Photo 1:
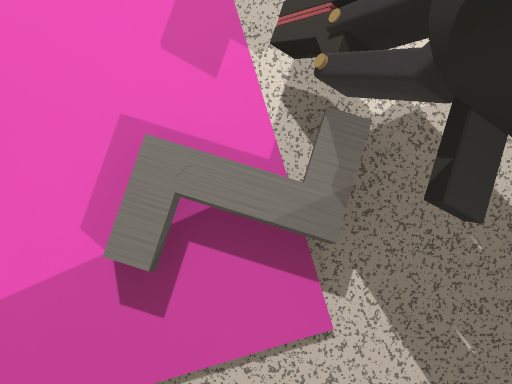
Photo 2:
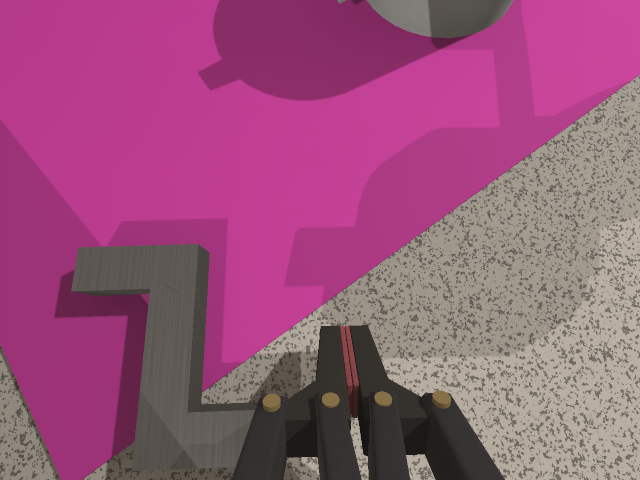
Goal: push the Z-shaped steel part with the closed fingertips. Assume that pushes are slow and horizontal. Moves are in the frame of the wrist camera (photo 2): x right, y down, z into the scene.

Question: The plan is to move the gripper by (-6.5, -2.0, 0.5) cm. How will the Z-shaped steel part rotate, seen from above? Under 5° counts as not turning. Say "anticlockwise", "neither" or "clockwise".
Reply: anticlockwise
